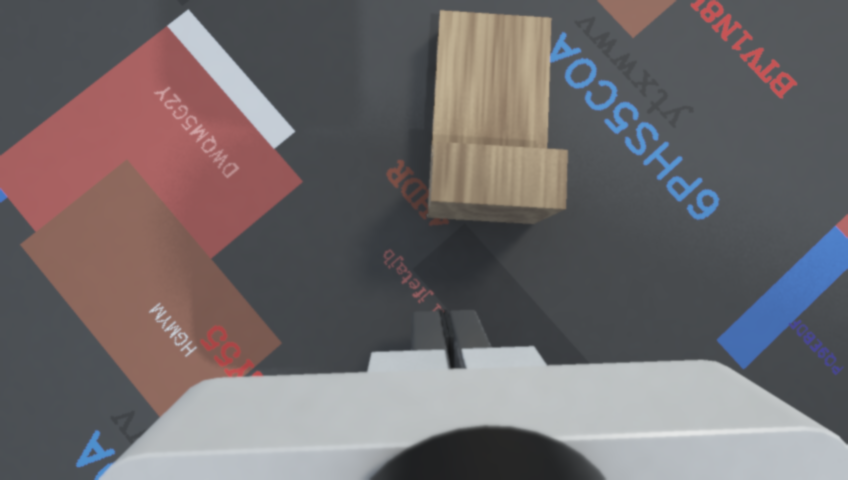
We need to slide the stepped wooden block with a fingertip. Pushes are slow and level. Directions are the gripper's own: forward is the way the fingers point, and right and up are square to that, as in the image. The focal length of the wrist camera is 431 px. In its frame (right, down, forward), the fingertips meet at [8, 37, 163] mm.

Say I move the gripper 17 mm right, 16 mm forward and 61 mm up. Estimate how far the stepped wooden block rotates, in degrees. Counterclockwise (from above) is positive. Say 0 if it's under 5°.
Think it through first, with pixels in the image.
The push goes from [444, 339] to [481, 175].
In the image, it goes mostly up.
The center of mass is at [489, 135].
The push's line passes through the center of mass.
Pushing up, through the center of mass, slides it with almost no turn.
Answer: 0

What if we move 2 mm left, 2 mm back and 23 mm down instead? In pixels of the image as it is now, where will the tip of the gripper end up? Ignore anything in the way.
[439, 399]
